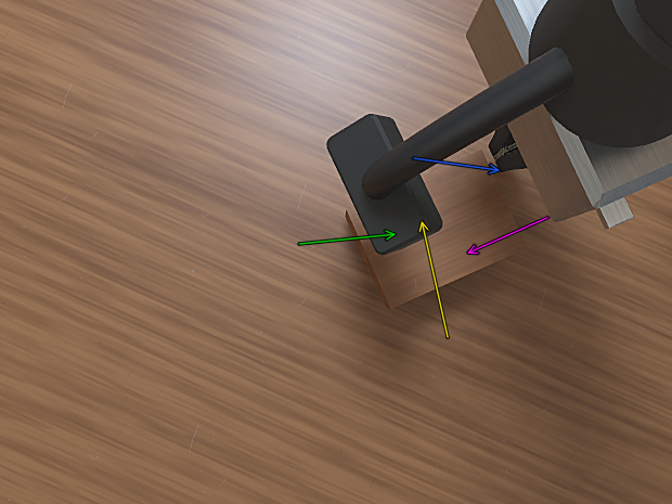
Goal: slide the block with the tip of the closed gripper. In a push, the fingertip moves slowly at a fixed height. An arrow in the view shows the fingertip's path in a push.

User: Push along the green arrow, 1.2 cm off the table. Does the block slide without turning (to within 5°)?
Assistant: Yes
